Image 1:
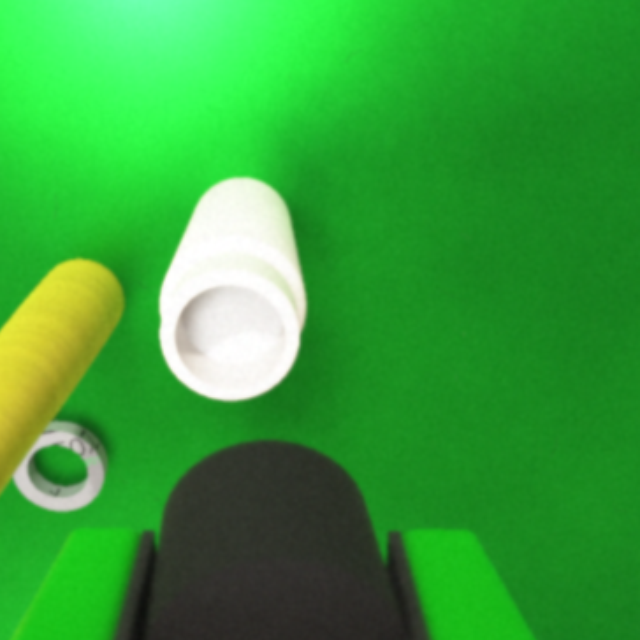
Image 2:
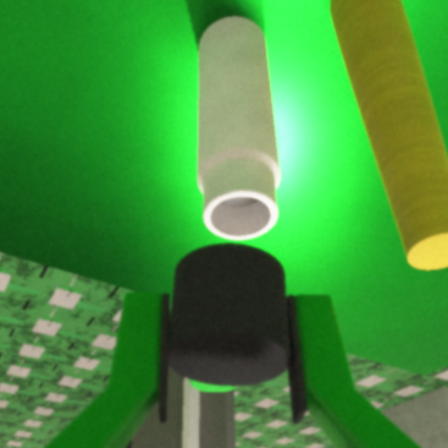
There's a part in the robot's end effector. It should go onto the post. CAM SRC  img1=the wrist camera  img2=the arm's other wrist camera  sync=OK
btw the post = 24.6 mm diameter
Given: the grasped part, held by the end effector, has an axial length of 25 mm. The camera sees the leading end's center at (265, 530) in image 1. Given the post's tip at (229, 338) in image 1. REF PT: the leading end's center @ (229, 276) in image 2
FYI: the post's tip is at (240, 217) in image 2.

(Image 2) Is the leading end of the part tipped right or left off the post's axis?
right

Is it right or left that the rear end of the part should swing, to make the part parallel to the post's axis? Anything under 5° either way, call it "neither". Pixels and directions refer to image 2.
neither

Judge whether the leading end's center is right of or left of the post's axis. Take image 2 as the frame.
left

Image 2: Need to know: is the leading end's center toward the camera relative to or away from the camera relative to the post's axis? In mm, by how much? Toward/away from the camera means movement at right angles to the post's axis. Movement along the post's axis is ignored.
toward, 16.6 mm

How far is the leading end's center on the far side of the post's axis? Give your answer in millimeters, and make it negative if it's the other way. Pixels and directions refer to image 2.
-16.6
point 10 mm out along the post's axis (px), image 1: (227, 359)
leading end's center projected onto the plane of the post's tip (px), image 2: (226, 182)
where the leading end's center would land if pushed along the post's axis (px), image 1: (263, 419)
